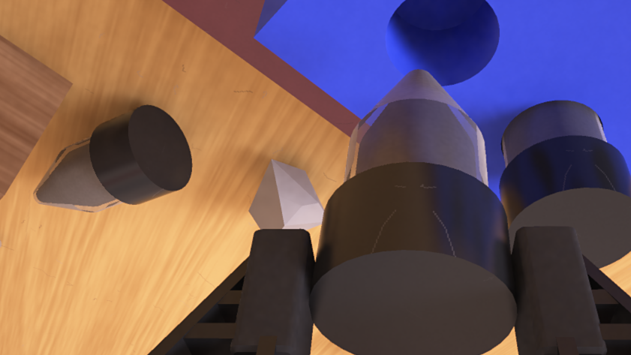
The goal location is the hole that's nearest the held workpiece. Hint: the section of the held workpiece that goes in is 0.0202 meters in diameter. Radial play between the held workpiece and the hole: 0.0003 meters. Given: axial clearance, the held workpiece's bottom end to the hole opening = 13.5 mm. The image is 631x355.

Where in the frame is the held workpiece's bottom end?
(418, 81)
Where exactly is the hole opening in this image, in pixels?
(442, 39)
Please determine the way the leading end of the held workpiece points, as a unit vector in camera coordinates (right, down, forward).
[0.08, -0.73, 0.67]
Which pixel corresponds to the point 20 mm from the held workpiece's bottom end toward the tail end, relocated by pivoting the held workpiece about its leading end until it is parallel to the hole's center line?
(420, 162)
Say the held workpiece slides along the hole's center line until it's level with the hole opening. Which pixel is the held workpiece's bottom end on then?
(417, 38)
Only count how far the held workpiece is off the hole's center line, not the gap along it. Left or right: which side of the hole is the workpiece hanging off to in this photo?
left
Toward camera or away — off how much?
0.7 mm toward the camera.
